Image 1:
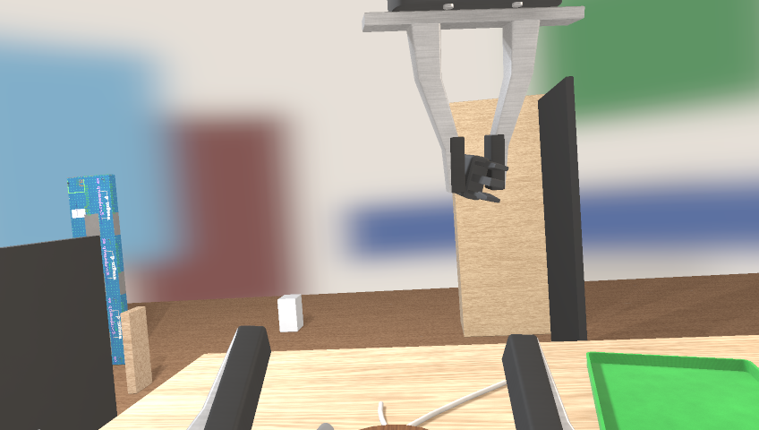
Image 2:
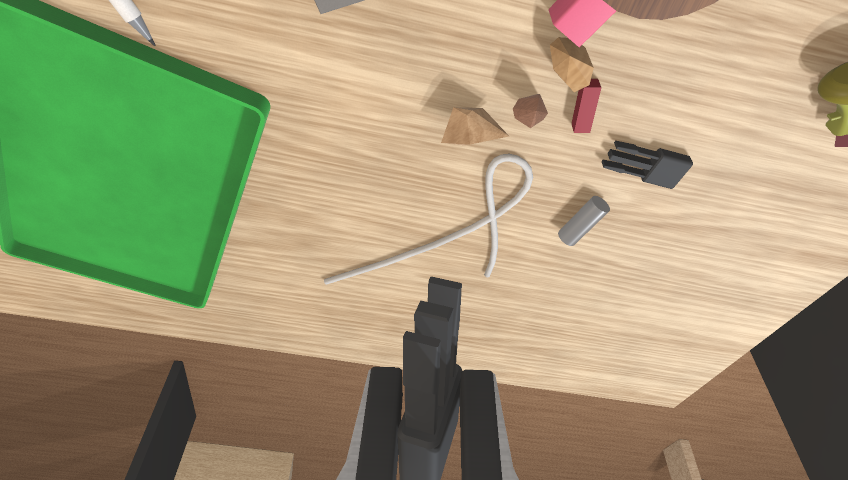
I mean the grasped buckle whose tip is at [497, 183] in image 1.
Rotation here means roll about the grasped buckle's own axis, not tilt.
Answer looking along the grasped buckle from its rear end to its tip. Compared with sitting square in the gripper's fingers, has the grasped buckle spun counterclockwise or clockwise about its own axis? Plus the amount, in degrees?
16° counterclockwise
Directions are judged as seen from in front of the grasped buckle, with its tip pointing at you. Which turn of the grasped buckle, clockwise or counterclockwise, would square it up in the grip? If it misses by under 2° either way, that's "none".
Counterclockwise
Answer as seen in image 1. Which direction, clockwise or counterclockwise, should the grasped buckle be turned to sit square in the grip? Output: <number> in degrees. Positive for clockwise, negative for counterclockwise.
-16
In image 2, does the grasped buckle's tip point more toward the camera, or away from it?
Toward
